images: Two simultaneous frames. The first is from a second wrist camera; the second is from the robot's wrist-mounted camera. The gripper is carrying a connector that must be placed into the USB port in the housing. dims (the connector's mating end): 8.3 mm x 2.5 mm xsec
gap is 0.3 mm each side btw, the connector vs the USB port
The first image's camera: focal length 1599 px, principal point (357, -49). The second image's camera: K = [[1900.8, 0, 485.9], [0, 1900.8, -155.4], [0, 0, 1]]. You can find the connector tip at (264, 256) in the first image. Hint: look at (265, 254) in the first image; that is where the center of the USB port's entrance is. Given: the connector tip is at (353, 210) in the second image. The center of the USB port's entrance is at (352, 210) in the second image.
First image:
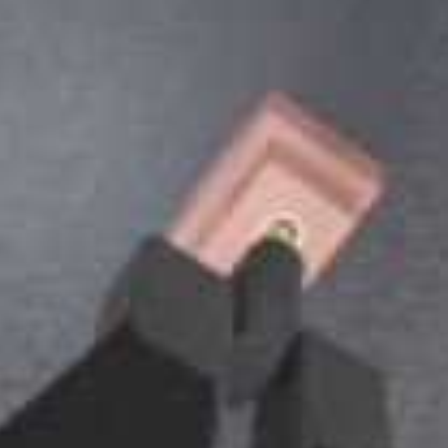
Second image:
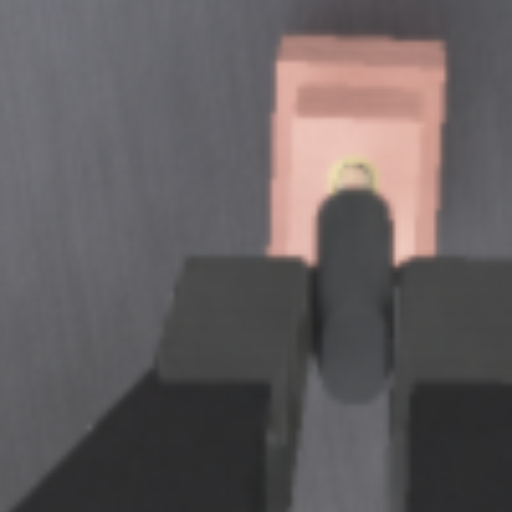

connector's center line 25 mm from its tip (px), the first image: (242, 367)
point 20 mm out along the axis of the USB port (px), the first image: (256, 343)
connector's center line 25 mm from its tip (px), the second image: (354, 351)
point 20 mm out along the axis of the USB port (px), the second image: (344, 319)
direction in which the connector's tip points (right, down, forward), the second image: [-0.07, -0.23, 0.97]
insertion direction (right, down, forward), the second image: [-0.03, -0.23, 0.97]
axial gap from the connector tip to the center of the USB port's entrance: 0.4 mm
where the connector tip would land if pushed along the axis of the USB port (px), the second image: (353, 208)
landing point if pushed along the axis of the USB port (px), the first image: (264, 254)
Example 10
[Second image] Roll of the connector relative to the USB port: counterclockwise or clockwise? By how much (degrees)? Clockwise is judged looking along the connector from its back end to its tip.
counterclockwise, 2°
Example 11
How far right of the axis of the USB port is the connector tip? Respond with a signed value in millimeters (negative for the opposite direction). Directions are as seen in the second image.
0.1
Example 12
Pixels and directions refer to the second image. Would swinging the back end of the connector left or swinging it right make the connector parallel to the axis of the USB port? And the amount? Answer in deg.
left, 2°
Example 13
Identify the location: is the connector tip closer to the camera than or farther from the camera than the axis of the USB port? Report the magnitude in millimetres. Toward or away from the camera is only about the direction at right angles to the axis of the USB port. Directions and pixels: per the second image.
closer, 0.2 mm
